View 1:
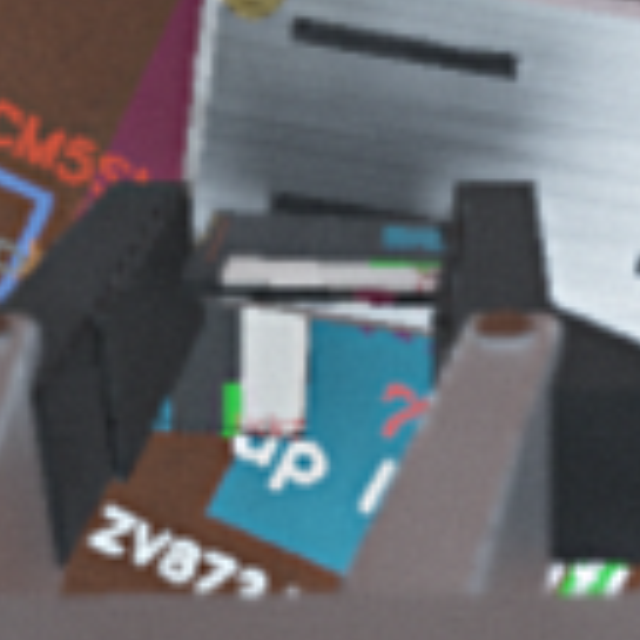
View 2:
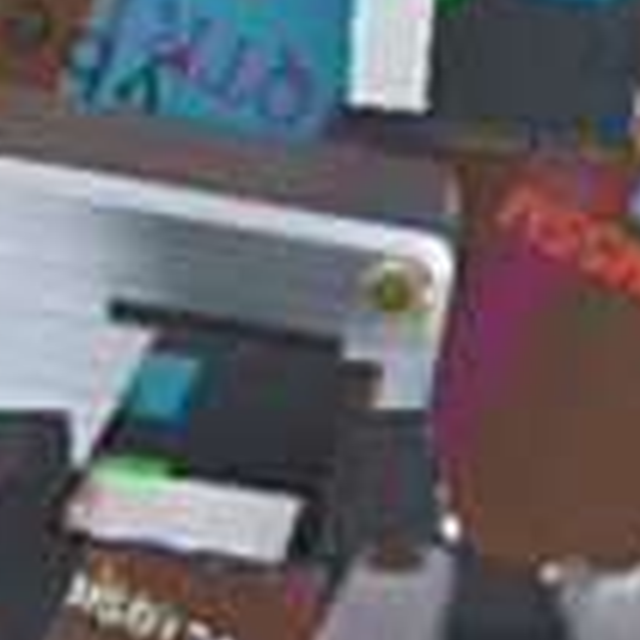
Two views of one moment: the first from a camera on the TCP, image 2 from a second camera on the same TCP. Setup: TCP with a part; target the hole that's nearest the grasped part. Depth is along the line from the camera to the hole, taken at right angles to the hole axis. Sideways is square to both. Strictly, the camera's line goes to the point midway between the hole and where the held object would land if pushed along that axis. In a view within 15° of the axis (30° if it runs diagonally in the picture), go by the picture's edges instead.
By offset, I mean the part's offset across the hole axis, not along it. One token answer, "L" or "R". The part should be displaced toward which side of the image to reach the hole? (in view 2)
L
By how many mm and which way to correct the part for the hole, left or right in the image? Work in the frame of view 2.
5 mm left
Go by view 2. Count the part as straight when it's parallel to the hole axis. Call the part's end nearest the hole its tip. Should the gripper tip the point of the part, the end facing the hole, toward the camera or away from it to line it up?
Away from it
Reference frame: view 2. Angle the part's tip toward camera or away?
away
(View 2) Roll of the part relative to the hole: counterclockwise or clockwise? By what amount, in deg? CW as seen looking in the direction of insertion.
counterclockwise, 5 degrees
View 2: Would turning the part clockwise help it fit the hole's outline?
Yes.
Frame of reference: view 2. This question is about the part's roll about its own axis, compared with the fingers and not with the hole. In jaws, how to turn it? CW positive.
-5°
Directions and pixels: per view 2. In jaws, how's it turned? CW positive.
+5°
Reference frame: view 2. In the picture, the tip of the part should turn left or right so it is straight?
left
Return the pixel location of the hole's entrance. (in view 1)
[377, 220]
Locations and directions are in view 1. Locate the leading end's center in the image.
[326, 224]
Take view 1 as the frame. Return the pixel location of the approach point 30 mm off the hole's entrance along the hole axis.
[344, 317]
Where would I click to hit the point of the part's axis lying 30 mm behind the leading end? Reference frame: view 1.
[318, 289]
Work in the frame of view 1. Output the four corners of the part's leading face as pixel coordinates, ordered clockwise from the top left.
[214, 209], [436, 221], [434, 240], [213, 228]
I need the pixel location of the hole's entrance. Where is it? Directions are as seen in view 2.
[225, 329]
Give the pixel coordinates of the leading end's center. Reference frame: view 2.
[271, 353]
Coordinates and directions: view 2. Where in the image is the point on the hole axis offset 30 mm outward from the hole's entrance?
[173, 476]
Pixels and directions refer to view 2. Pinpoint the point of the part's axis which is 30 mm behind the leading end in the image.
[189, 538]
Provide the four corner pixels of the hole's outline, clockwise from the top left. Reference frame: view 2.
[108, 296], [344, 337], [340, 362], [106, 321]
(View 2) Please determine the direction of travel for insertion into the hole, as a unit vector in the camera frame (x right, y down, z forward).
[0.01, -0.48, 0.88]
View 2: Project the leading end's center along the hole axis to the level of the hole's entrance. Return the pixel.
[276, 337]
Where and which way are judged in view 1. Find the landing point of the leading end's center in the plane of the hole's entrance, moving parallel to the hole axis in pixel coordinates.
[330, 214]
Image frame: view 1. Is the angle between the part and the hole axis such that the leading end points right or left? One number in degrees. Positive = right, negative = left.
-4
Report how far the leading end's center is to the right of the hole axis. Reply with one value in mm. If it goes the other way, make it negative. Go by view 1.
-5
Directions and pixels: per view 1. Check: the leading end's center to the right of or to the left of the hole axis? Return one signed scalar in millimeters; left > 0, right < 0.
5
